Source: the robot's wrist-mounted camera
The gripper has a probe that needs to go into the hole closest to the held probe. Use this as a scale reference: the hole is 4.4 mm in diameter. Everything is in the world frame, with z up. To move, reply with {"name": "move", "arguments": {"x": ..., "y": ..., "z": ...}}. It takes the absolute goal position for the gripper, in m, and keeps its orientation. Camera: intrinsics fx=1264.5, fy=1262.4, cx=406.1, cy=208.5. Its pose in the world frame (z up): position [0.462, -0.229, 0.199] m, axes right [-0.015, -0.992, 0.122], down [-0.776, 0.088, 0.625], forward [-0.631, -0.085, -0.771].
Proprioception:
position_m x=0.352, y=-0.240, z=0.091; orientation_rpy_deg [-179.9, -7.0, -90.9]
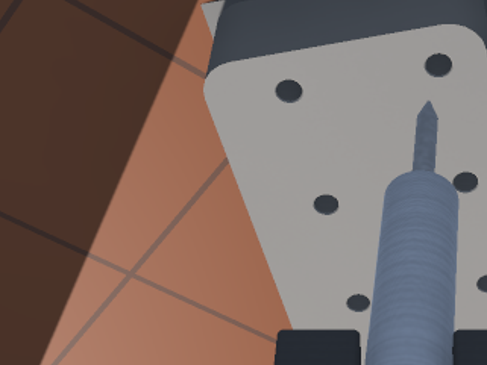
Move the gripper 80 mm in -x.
{"name": "move", "arguments": {"x": 0.272, "y": -0.240, "z": 0.091}}

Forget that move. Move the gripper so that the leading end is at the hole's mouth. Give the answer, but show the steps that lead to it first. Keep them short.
Now at x=0.352, y=-0.240, z=0.091
Move by x=0.000, y=-0.003, z=-0.010
x: 0.352 + 0.000 = 0.352
y: -0.240 - 0.003 = -0.243
z: 0.091 - 0.010 = 0.081
Final answer: {"name": "move", "arguments": {"x": 0.352, "y": -0.243, "z": 0.081}}
